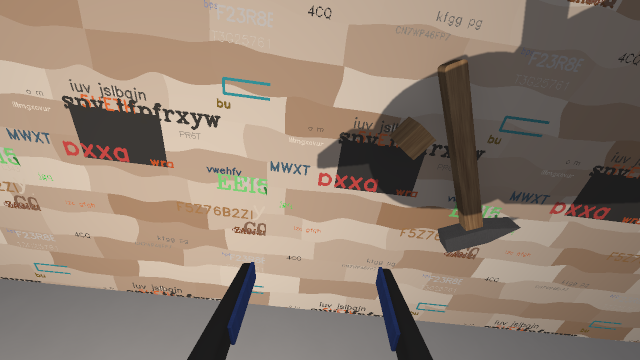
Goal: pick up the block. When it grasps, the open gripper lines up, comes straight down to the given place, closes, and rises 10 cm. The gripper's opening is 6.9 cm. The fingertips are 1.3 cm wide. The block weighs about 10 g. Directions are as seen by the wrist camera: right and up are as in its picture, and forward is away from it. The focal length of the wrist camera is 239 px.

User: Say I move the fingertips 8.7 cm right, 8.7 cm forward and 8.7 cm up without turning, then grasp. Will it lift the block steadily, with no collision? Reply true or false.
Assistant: true
